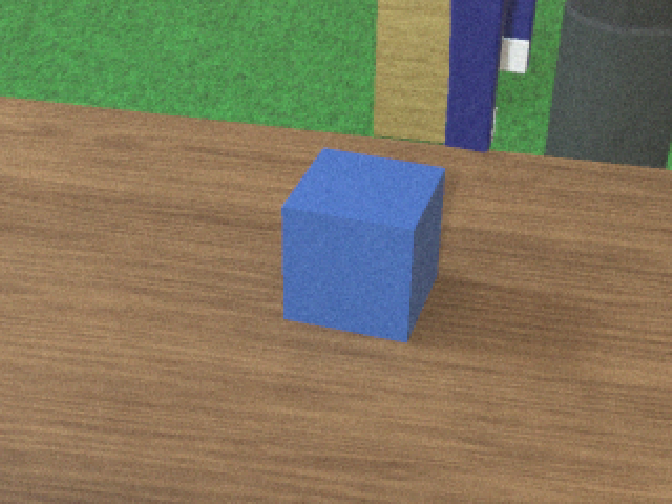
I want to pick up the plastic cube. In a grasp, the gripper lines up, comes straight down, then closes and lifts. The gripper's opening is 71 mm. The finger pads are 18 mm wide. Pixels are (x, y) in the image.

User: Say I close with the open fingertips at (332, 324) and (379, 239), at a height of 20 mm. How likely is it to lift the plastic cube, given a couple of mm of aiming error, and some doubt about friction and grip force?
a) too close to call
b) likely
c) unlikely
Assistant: c
